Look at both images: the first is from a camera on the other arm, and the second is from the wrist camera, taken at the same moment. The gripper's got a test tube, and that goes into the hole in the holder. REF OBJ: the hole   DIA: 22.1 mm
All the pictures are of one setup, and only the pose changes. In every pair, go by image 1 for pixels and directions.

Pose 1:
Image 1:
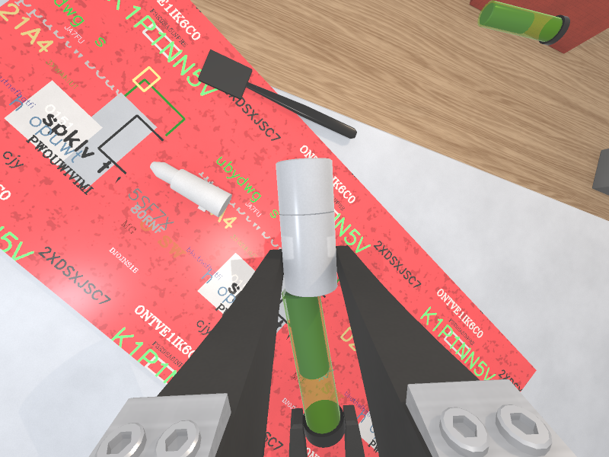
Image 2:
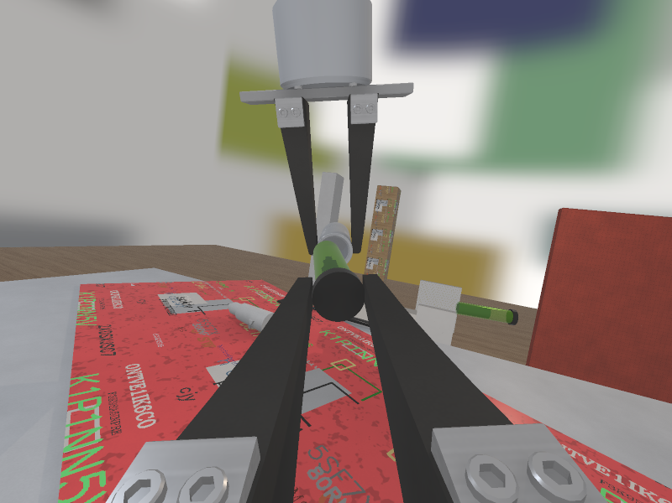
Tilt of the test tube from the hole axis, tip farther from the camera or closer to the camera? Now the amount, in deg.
0 degrees

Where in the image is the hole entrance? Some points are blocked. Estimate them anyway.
(311, 286)

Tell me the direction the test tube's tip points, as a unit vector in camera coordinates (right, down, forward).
[-0.17, -0.98, -0.15]

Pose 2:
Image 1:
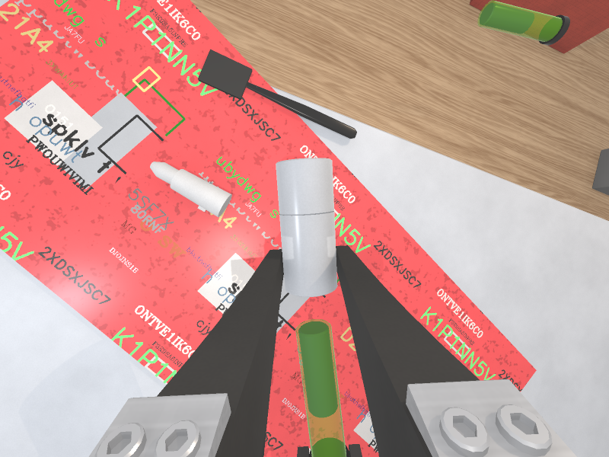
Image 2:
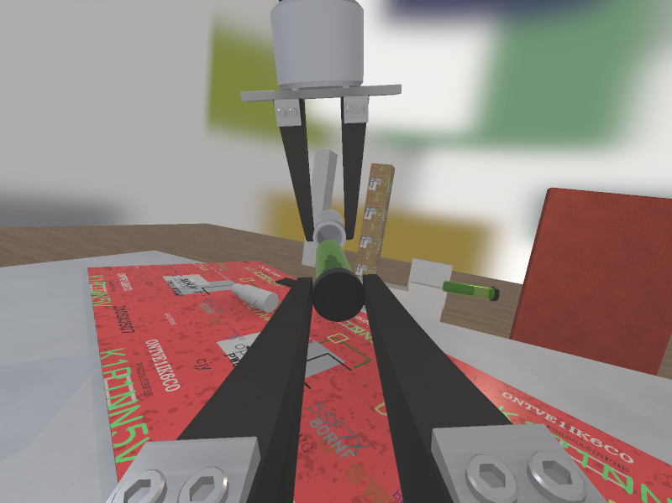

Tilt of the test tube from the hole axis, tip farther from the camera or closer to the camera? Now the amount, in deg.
farther, 4 degrees

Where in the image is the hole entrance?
(311, 286)

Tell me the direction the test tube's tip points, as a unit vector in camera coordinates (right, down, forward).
[-0.12, -0.99, -0.08]

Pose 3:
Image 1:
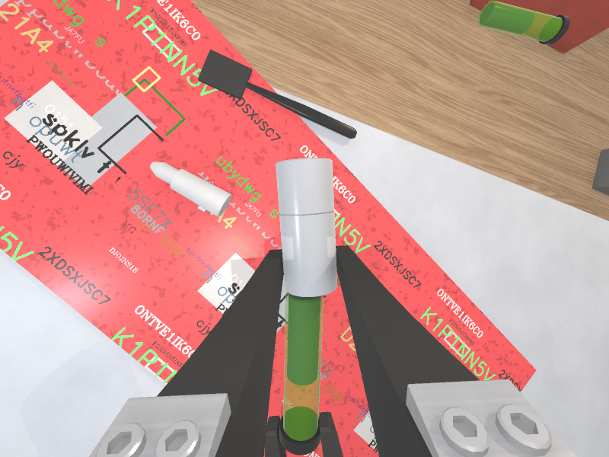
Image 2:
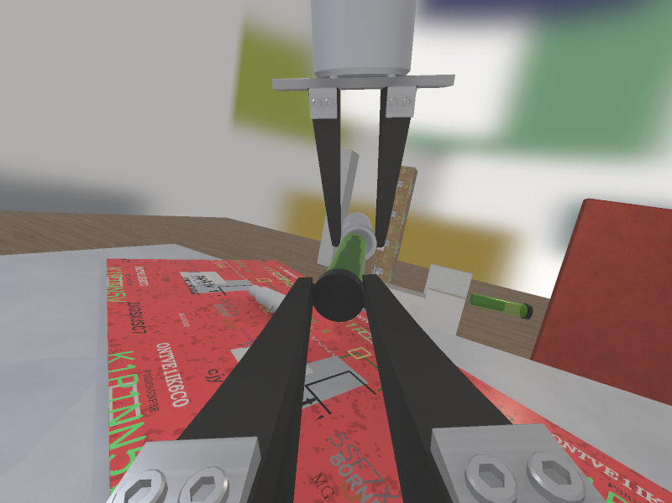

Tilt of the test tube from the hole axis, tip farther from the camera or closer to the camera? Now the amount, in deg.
0 degrees

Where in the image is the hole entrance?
(311, 286)

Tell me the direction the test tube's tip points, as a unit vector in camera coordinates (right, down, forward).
[0.03, -0.99, -0.15]

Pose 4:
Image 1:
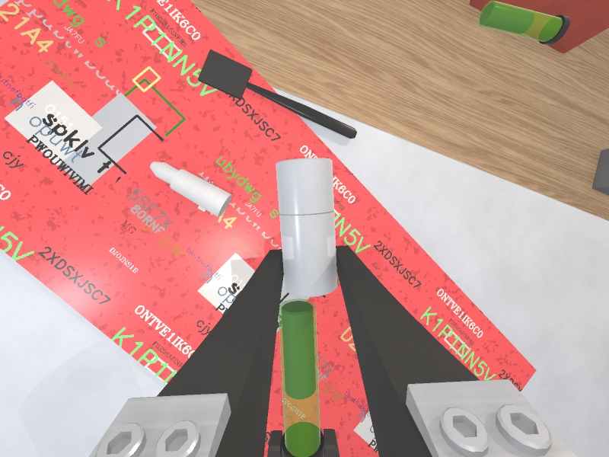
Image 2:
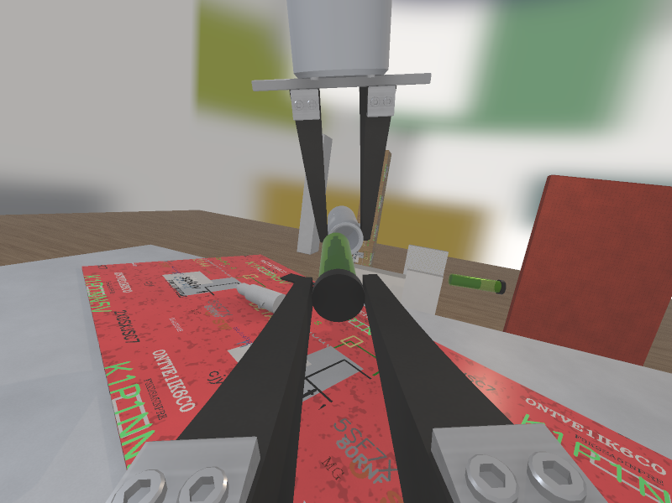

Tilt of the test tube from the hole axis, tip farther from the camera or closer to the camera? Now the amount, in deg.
farther, 3 degrees

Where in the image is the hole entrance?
(311, 286)

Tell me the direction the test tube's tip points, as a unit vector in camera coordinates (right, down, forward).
[-0.04, -0.99, -0.10]
